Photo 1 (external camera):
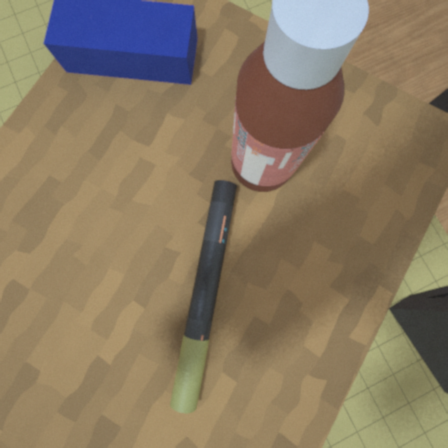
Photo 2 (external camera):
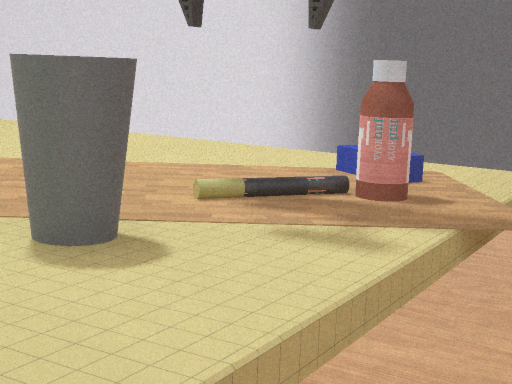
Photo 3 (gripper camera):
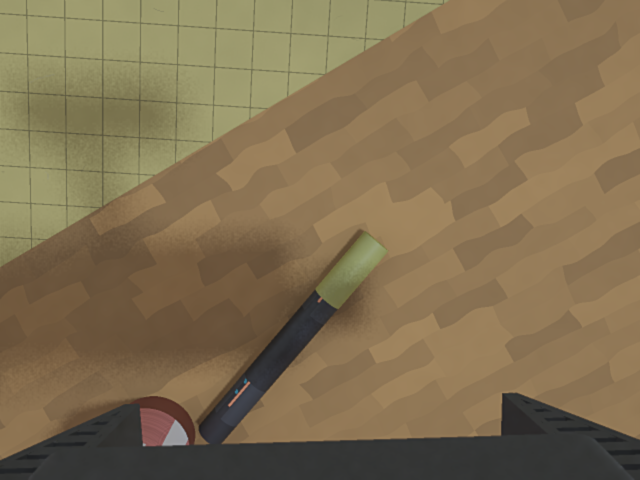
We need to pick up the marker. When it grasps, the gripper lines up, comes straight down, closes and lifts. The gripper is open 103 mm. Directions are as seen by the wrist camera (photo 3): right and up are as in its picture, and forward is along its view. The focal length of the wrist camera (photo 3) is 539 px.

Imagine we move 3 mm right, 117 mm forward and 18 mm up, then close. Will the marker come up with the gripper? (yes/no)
no

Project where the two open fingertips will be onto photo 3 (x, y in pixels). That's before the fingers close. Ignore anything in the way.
[225, 310] and [429, 304]

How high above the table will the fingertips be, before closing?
21 mm
